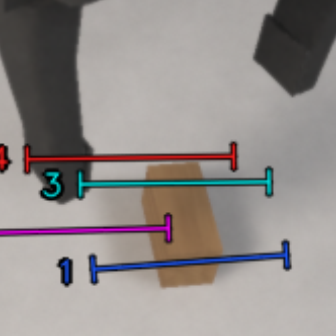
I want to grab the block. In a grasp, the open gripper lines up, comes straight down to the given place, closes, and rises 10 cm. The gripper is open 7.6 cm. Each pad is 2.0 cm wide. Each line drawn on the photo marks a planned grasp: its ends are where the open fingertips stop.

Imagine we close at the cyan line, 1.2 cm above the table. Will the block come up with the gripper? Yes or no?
Yes
